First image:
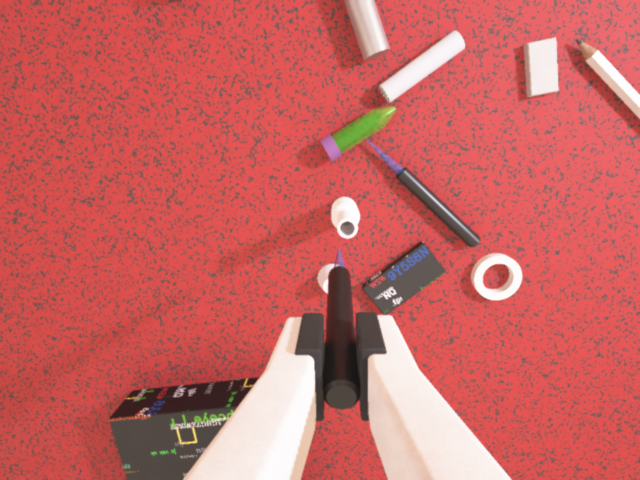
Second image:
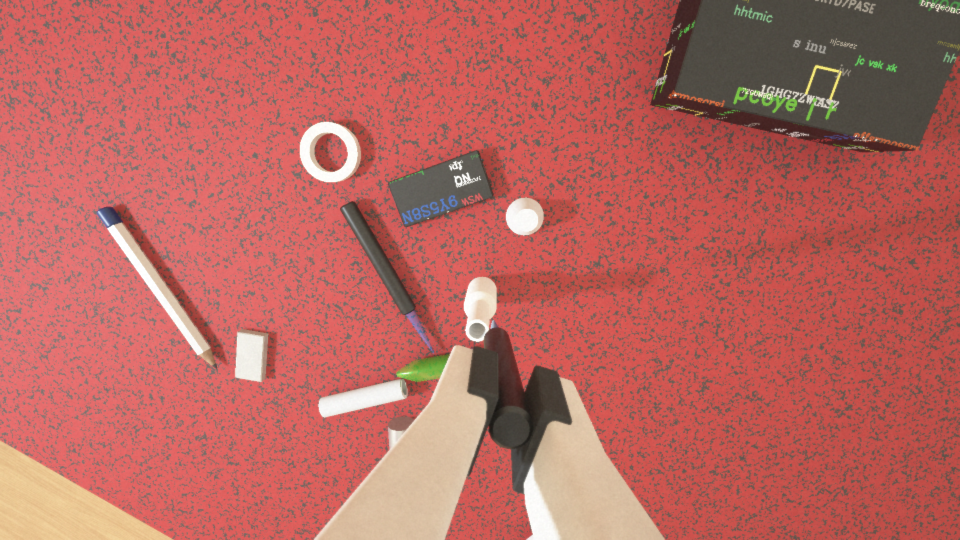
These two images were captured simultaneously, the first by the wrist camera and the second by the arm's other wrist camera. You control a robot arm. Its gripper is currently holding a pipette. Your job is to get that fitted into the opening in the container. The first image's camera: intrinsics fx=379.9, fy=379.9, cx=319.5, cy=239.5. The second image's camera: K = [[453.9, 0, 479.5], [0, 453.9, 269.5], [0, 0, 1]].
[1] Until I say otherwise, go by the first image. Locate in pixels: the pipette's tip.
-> (338, 250)
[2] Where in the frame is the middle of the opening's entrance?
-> (347, 228)
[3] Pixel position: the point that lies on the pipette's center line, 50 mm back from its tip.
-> (339, 295)
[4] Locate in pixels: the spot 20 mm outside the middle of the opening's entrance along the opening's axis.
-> (348, 236)
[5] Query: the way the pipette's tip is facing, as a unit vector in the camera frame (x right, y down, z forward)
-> [0.04, -0.34, 0.94]
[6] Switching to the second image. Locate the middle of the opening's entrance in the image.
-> (477, 330)
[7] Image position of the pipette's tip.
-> (493, 321)
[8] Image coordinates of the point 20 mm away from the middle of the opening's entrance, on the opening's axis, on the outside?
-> (475, 347)
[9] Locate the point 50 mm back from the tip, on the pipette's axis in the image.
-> (498, 354)
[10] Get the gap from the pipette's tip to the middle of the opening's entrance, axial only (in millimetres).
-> 8 mm
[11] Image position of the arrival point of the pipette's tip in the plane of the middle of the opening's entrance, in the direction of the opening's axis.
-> (493, 315)
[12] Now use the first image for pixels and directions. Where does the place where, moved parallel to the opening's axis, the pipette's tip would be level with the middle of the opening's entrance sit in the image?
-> (338, 246)
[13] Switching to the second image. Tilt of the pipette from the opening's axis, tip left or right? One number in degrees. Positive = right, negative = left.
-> -2.1
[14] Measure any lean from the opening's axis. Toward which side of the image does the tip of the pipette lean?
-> Left
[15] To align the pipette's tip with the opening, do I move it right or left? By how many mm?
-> left, 7 mm
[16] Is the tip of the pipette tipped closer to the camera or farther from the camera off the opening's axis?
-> farther
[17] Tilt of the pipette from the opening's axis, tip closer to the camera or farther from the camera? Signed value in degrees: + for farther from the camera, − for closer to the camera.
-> 6.8
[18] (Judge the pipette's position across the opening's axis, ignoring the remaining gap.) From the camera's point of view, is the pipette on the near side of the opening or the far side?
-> The near side.
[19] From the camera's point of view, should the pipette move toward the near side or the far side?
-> Toward the far side.
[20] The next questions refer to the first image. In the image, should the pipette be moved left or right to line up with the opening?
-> Right
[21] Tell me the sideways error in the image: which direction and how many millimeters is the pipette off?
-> Left, 5 mm
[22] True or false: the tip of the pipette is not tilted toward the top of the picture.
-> False
